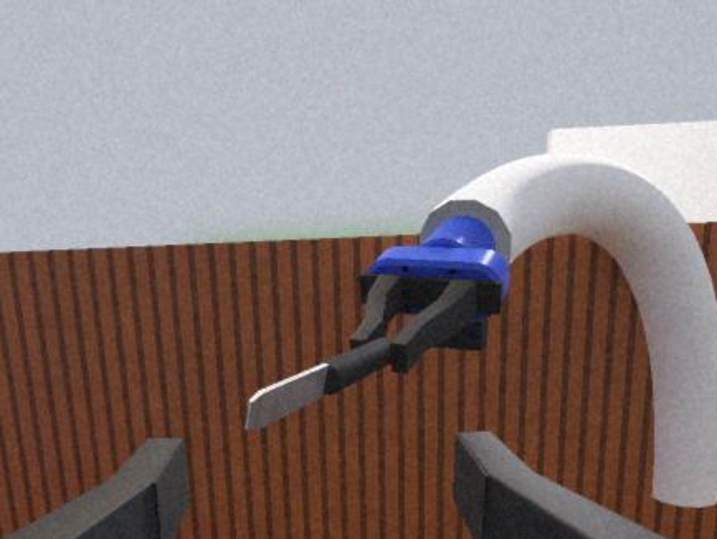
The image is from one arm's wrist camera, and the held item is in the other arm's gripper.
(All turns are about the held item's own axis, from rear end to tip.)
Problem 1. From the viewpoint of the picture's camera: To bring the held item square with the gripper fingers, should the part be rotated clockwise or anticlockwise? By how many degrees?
10° anticlockwise

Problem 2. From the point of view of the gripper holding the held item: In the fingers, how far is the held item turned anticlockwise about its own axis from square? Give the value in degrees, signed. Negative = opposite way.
10

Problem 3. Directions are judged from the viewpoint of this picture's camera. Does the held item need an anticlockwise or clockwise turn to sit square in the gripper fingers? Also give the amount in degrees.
10° anticlockwise
